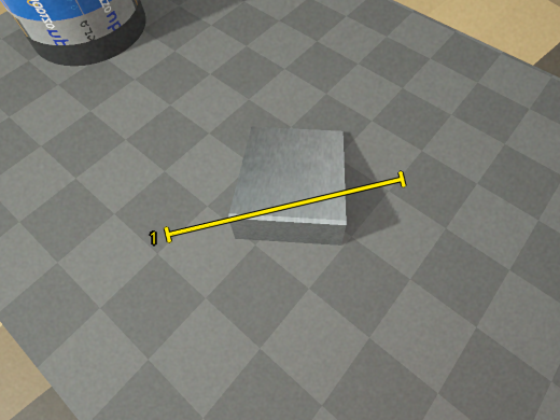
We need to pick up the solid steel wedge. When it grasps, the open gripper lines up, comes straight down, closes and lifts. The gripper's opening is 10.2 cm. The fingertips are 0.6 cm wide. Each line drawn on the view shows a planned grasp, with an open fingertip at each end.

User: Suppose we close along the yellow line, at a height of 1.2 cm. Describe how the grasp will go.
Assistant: It's held firmly, and lifts cleanly.
